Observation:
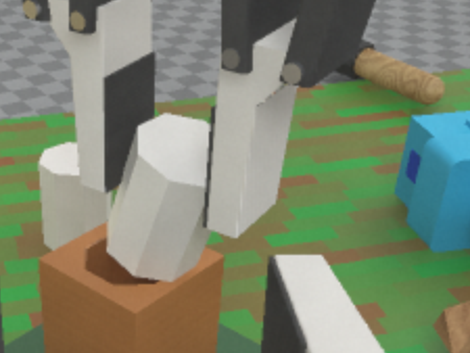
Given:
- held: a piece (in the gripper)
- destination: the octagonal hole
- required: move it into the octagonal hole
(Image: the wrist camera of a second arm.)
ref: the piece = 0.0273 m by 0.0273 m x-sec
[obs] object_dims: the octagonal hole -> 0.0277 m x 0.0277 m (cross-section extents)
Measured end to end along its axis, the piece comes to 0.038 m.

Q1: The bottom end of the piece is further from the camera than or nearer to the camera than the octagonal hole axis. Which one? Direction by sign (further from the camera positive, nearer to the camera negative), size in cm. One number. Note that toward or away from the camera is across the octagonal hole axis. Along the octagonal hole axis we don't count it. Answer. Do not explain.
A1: -0.06
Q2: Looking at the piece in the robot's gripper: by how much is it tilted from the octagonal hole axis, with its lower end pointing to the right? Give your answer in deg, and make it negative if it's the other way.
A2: -14
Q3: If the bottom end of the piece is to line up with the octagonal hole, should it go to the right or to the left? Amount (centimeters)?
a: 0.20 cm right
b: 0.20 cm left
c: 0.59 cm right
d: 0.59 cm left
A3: d
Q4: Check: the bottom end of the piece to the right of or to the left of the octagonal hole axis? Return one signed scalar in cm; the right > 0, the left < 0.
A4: 0.59
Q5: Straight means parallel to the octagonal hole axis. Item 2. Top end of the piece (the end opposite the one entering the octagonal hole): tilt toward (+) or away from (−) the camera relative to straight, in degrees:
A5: 13°
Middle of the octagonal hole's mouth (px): (131, 257)
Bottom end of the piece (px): (151, 244)
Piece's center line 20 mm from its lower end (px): (169, 196)
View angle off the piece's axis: 46°
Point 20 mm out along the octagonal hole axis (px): (132, 199)
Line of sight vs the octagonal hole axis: 57°
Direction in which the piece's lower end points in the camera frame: [-0.24, 0.60, 0.76]
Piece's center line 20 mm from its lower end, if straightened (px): (153, 185)
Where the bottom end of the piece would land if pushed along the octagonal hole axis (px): (151, 258)
